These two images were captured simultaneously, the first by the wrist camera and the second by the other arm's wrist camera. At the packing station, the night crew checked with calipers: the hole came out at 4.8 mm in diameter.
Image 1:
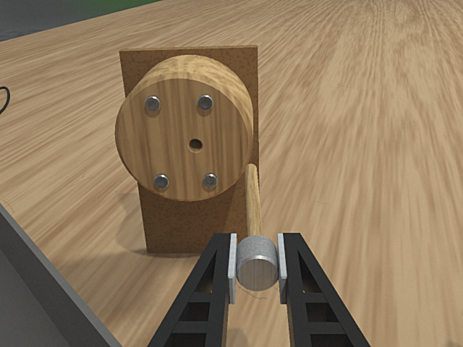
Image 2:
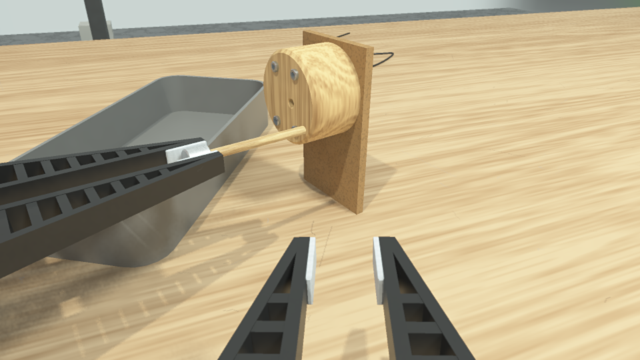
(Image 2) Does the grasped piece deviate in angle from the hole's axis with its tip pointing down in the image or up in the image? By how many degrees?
0°

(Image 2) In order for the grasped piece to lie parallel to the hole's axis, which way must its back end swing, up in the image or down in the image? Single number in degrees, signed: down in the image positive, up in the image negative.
0

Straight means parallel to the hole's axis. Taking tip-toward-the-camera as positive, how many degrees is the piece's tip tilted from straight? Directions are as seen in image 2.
-2 degrees

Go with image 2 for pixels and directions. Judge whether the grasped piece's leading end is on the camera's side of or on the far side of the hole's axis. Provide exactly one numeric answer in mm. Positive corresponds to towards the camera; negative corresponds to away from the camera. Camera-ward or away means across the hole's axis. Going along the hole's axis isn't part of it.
15.2

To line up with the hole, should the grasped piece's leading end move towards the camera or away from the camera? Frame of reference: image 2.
Away
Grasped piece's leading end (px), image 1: (250, 169)
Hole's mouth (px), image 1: (195, 145)
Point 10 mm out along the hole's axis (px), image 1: (191, 157)
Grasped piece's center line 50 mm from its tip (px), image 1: (256, 249)
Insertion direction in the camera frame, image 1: [0.04, -0.44, 0.90]
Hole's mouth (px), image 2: (290, 103)
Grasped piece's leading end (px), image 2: (303, 130)
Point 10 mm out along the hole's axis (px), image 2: (274, 107)
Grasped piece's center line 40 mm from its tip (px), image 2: (230, 149)
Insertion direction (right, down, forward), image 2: [0.80, -0.28, 0.53]
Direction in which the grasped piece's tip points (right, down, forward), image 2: [0.78, -0.28, 0.56]
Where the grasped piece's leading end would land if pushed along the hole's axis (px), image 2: (313, 127)
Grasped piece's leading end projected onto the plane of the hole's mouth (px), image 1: (250, 162)

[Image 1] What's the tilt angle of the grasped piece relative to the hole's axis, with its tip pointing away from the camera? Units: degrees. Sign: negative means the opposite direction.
2

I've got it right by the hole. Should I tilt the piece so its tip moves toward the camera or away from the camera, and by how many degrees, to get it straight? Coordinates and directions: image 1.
Tip toward the camera, 2°

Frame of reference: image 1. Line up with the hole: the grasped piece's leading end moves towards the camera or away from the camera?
Towards

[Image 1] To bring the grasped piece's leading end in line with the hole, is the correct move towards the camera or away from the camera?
Towards
